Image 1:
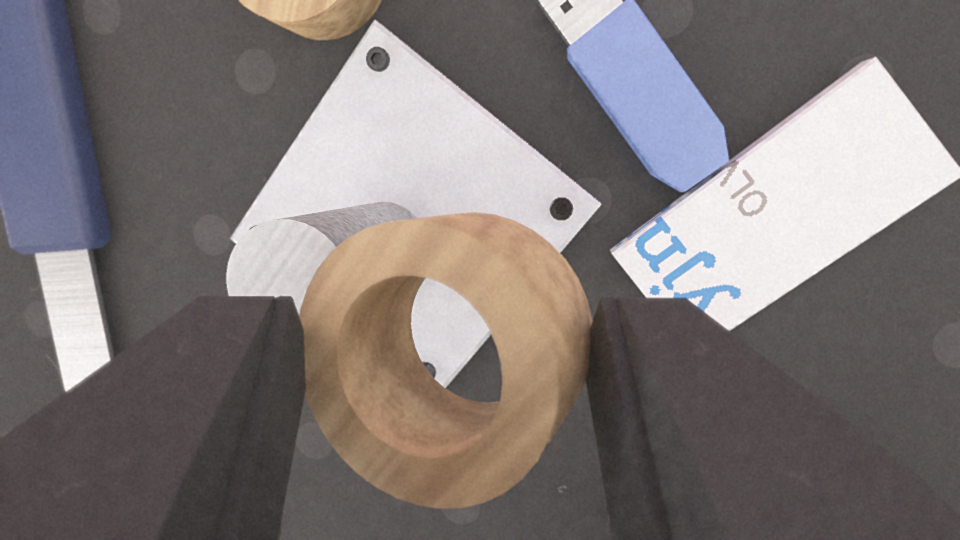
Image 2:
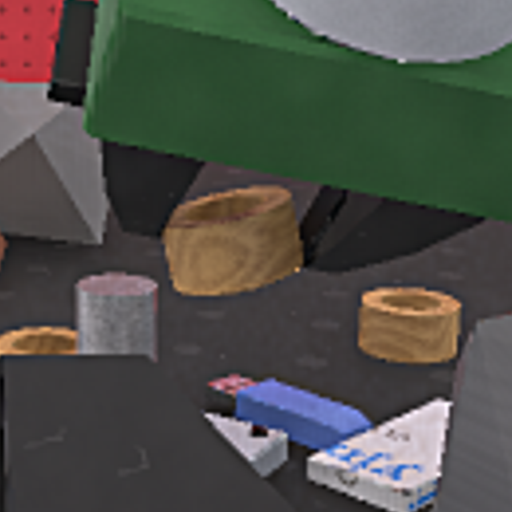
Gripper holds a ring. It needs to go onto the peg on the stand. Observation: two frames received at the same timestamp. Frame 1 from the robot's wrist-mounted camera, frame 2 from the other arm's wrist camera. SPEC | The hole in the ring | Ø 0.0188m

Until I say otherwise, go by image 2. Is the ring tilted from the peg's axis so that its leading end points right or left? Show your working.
Leading end at [238, 273]
10 mm back along its center line: [229, 231]
If it were straight, that would be at [240, 230]
The difference has a component of 10.8 px left
At about 4.53 px/mm, that's 10.8 / 4.53 = 2.4 mm
Its rear end leans asin(2.4 / 10) = 14° that way, so its leading end points right
Final answer: Right

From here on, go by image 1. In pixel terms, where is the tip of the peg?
[287, 285]

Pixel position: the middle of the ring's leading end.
[476, 330]

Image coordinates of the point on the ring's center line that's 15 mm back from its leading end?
[417, 366]

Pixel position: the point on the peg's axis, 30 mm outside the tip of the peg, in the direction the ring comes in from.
[114, 356]

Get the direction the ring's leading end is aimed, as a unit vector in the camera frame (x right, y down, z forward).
[0.39, -0.14, 0.91]

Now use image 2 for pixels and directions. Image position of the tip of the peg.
[117, 284]

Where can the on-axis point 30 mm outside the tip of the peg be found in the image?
[119, 156]

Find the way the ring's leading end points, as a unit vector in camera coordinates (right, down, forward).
[0.25, 0.93, 0.26]

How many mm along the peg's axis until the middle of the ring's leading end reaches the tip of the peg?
3.6 mm

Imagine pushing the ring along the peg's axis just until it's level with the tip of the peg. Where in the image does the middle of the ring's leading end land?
[237, 288]

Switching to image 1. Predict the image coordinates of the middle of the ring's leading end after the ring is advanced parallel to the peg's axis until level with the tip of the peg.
[481, 322]

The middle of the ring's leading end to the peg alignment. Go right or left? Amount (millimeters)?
Left, 27.0 mm

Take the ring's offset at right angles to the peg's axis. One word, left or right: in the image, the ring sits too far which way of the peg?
right
